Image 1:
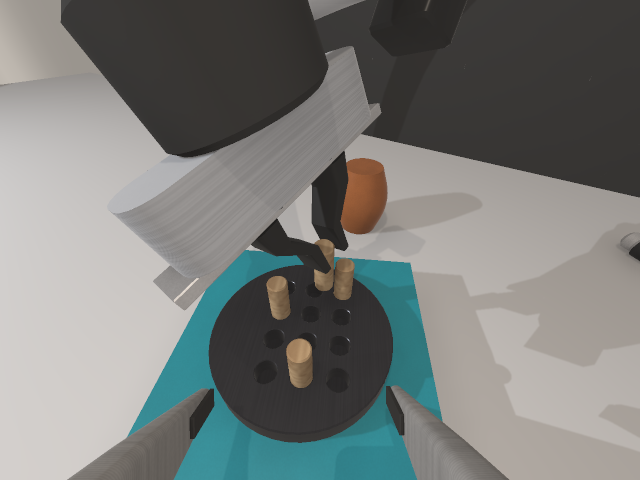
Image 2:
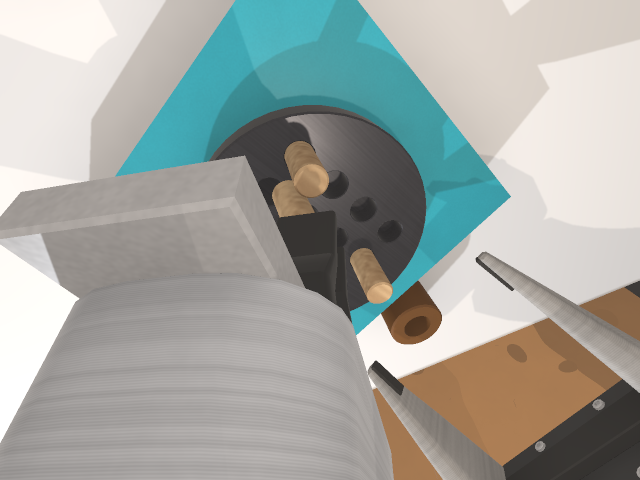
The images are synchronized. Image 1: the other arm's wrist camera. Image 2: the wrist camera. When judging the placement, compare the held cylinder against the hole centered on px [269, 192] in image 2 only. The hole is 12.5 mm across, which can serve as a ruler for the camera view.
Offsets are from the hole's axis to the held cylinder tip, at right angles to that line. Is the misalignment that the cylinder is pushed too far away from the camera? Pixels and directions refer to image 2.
No
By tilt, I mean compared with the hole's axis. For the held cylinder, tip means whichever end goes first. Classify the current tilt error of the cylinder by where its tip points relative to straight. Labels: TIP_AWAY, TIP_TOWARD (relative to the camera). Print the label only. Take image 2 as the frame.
TIP_TOWARD
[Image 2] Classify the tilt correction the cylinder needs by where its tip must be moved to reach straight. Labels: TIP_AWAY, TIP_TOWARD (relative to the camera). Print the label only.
TIP_AWAY
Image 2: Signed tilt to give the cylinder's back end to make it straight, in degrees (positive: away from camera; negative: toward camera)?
-6.7°
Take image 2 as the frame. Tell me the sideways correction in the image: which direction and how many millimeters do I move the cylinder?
Left, 7 mm
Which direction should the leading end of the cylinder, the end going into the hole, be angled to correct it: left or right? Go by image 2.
right
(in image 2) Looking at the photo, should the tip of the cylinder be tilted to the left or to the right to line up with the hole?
To the right.
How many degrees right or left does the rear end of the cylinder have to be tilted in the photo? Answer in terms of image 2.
5.0° left.
